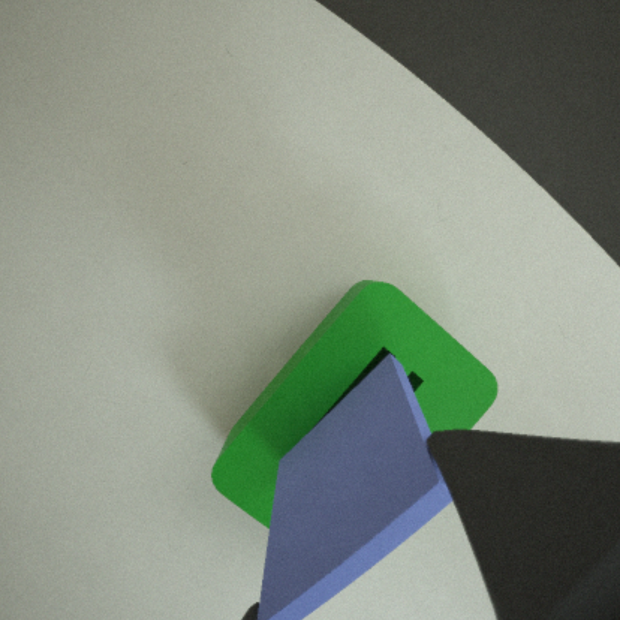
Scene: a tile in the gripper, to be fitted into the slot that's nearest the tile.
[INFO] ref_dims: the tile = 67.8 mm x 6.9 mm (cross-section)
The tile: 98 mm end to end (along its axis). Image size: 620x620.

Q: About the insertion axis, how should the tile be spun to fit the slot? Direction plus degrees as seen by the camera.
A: CCW 3°
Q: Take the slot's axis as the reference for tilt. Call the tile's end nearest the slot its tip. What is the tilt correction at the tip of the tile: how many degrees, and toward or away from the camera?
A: 9° away from the camera
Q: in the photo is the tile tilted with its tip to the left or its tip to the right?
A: right
